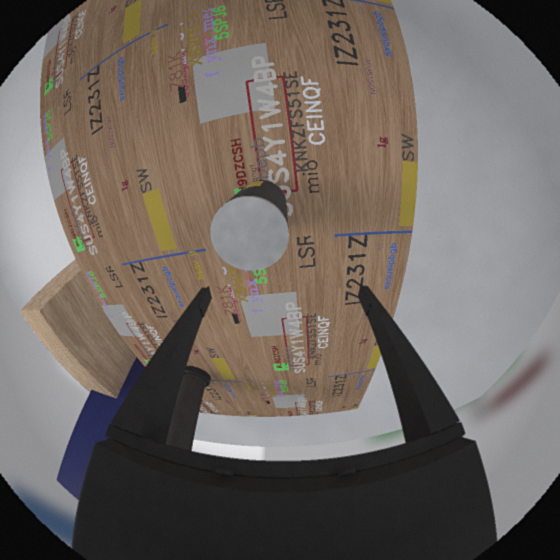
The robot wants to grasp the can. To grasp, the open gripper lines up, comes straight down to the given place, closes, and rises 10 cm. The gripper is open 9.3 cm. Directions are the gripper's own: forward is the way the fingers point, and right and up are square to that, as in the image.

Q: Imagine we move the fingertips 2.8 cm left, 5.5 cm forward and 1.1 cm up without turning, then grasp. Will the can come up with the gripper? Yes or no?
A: No

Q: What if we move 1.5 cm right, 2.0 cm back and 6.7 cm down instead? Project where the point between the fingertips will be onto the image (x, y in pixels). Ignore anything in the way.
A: (305, 377)

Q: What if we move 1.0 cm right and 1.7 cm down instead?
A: (299, 312)

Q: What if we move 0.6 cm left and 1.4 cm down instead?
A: (276, 309)

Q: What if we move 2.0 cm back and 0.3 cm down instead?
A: (284, 317)

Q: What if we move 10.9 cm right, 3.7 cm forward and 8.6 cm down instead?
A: (386, 332)

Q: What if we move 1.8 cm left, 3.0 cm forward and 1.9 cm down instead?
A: (261, 288)

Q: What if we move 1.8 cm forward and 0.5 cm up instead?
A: (284, 268)

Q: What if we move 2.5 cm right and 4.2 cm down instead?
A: (319, 337)
